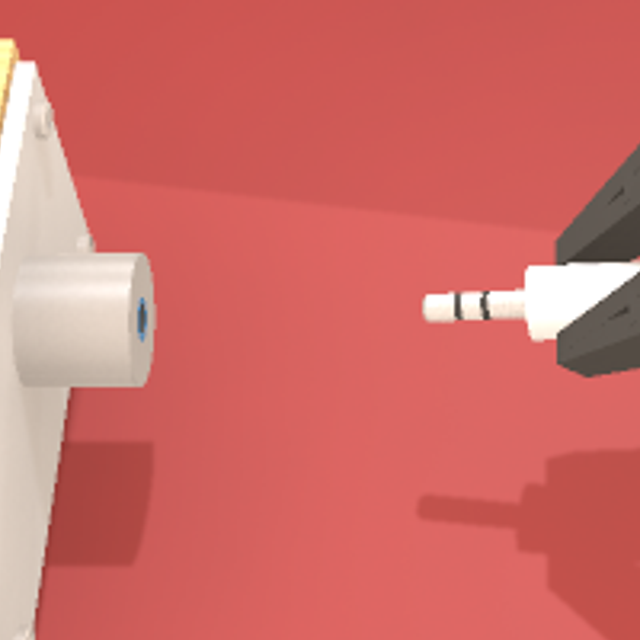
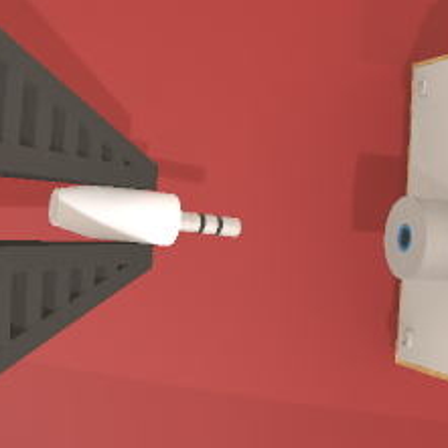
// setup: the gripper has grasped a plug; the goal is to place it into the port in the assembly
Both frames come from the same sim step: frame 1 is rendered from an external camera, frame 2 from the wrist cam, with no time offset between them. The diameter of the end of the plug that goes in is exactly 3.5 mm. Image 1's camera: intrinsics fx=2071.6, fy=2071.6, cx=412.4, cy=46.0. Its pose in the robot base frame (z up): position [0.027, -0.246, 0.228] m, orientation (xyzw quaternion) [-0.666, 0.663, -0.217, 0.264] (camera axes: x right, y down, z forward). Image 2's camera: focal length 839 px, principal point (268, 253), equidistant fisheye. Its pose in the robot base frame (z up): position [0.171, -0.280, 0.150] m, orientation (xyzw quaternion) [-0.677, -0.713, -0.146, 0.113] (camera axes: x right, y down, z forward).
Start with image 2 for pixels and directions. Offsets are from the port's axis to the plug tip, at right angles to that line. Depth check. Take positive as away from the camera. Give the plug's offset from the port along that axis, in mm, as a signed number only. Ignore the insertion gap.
-2.1

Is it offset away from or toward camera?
Toward

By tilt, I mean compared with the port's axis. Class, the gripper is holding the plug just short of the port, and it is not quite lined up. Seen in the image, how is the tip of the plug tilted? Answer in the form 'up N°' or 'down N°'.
down 3°

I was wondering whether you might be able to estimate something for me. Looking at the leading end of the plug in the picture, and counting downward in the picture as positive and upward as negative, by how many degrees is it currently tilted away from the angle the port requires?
+3°

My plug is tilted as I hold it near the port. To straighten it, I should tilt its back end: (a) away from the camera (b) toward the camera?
a

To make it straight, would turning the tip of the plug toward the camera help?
Yes
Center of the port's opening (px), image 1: (142, 319)
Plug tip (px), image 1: (424, 308)
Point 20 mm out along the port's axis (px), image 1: (294, 317)
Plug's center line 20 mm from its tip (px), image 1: (578, 301)
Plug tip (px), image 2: (238, 228)
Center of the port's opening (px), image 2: (404, 237)
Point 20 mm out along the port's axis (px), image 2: (317, 232)
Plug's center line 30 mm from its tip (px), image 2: (85, 210)
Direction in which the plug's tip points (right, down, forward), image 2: [0.86, 0.09, 0.50]
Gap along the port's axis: 37.1 mm
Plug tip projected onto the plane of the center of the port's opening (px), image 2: (409, 237)
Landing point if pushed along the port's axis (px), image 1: (139, 311)
